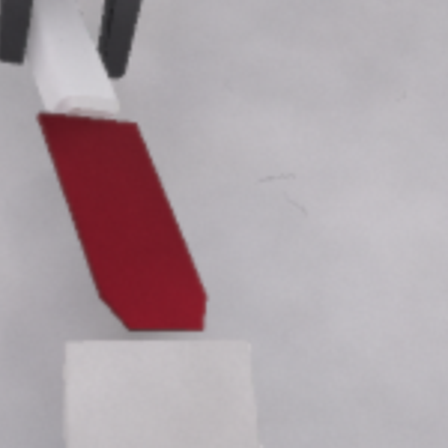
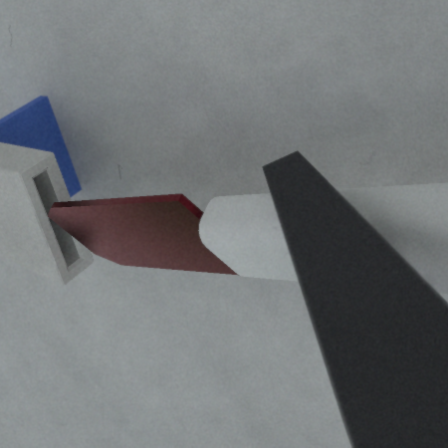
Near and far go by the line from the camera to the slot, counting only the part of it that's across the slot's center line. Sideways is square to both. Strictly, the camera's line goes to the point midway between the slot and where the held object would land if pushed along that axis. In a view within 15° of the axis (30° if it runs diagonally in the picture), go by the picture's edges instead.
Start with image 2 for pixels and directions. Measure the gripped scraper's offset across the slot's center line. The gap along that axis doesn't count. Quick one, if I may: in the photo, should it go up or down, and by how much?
Up, 2 mm
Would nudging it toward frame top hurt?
No
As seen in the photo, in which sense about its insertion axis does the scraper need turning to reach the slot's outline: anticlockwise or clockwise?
clockwise
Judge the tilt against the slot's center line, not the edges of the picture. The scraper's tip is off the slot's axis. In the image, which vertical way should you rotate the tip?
Up
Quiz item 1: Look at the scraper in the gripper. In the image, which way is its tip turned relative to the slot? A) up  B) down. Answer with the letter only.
B
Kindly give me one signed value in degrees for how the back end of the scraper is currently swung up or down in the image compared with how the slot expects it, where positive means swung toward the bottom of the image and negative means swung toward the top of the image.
-9°
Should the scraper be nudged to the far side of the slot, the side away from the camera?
No
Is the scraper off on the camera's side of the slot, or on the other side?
the other side
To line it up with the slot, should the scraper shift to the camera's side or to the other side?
the camera's side
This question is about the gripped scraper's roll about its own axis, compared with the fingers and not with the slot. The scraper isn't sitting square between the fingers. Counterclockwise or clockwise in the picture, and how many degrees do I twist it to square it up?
Clockwise, 10°
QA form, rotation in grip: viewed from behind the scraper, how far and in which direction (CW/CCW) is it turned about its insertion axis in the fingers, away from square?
10° CCW
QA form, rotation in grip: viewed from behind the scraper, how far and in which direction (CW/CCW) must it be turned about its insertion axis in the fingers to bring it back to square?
10° CW
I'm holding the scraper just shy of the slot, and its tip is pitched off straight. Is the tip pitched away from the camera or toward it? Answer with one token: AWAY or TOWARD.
AWAY
